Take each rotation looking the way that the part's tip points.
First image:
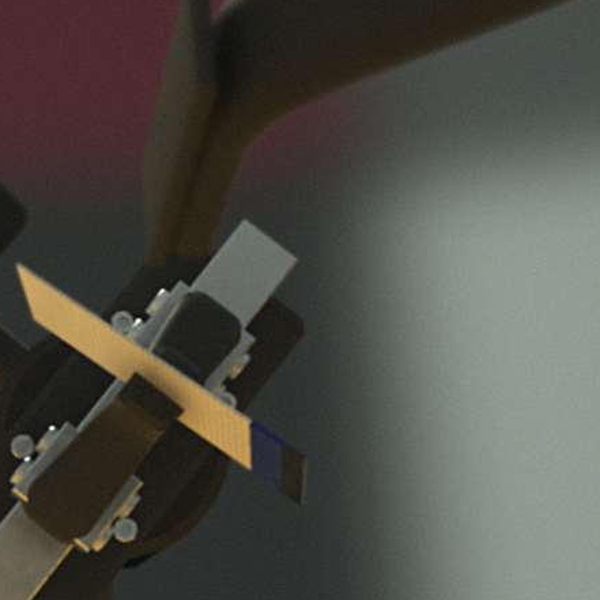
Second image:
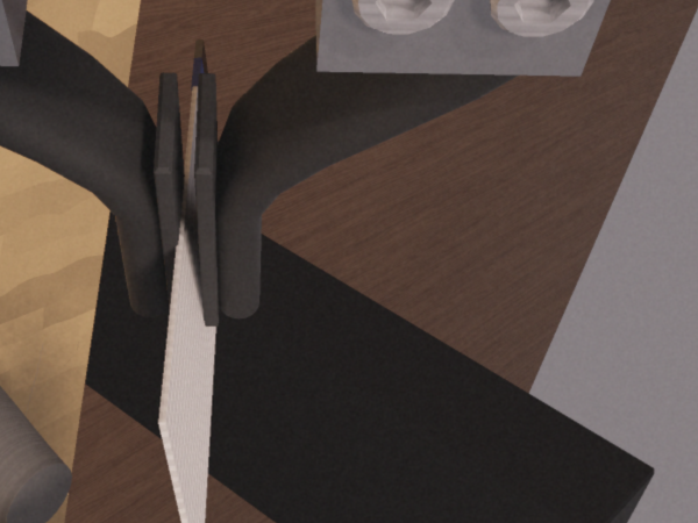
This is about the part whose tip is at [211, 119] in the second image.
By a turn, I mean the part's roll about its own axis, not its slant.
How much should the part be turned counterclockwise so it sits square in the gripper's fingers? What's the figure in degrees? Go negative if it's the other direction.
-6

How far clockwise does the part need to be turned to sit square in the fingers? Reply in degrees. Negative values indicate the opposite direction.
6
